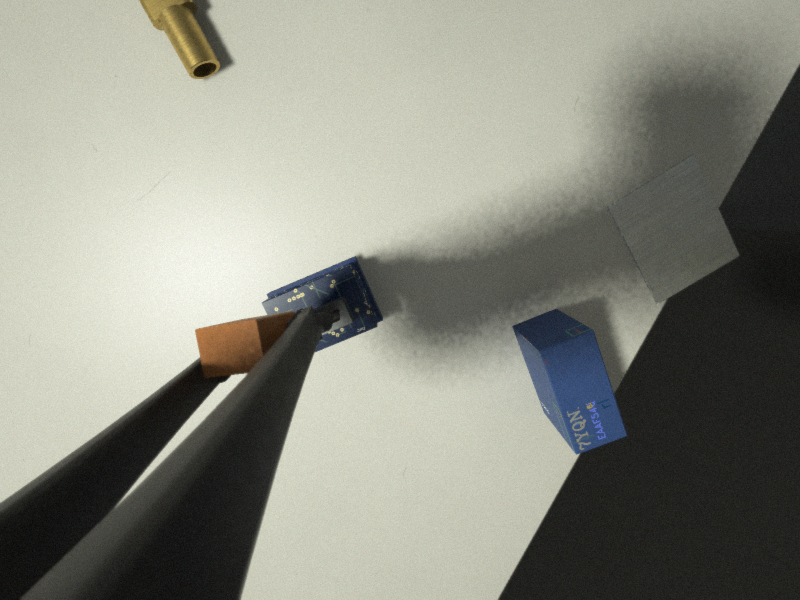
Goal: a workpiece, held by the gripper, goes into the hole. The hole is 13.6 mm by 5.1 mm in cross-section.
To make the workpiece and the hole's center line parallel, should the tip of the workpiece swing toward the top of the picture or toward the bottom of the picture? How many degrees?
up, 6°
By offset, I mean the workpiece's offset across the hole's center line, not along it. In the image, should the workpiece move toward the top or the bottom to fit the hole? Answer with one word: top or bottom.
bottom
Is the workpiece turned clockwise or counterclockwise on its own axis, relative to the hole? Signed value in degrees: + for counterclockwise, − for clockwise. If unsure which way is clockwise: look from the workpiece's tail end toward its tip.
-11
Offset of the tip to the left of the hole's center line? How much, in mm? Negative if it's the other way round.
0
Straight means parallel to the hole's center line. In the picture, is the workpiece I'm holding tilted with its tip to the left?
No
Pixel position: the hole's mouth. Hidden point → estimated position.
(327, 319)
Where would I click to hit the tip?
(323, 320)
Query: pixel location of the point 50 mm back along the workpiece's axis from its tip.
(241, 345)
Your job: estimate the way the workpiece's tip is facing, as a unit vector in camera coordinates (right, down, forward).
[0.30, -0.10, 0.95]
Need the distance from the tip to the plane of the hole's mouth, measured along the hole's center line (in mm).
8 mm
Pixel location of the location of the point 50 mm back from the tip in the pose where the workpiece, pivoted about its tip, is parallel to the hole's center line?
(294, 365)
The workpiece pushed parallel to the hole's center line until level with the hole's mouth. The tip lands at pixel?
(326, 316)
